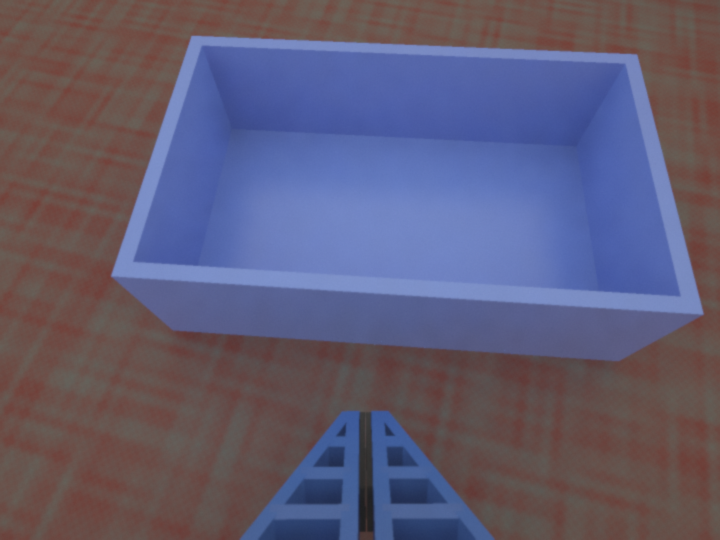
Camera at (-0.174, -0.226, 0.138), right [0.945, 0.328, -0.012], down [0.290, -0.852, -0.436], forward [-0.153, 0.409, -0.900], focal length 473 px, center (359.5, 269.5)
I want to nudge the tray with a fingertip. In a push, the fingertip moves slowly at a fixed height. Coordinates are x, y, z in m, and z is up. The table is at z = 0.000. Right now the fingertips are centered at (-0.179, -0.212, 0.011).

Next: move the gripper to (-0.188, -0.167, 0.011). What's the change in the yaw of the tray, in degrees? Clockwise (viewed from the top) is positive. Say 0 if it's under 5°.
0

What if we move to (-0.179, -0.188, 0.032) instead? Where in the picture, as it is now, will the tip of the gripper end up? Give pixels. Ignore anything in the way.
(397, 321)

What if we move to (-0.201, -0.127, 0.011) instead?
(384, 158)
